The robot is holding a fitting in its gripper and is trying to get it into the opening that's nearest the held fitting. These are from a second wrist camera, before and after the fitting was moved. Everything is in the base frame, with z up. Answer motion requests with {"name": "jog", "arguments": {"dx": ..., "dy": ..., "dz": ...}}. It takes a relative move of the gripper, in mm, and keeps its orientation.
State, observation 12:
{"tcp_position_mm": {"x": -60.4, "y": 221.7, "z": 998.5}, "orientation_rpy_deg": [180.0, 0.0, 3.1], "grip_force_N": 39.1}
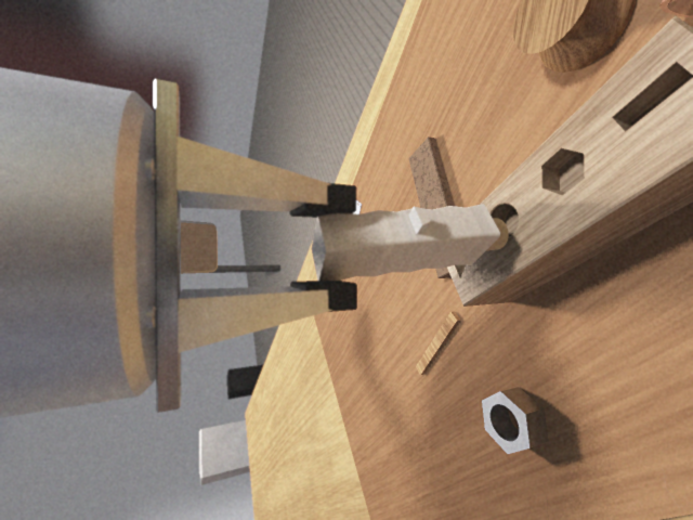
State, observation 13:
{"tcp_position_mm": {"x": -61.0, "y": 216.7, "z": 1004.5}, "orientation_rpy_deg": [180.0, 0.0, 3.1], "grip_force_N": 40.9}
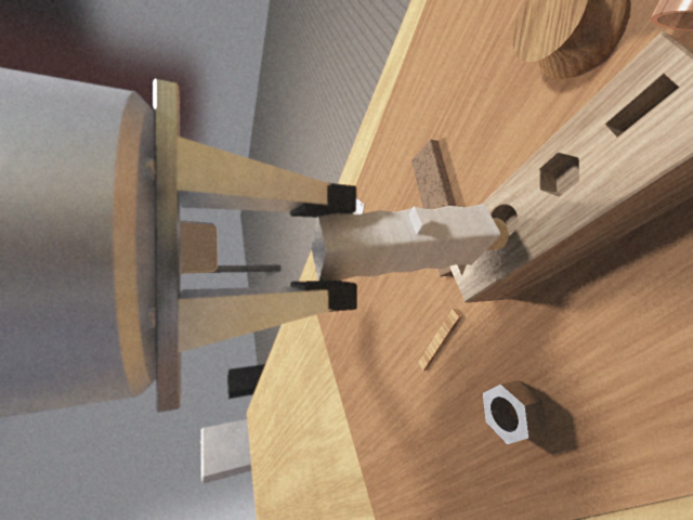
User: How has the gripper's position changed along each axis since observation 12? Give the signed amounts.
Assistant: {"x": -0.6, "y": -5.0, "z": 6.0}
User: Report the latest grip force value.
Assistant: 40.9 N
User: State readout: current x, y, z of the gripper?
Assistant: {"x": -61.0, "y": 216.7, "z": 1004.5}
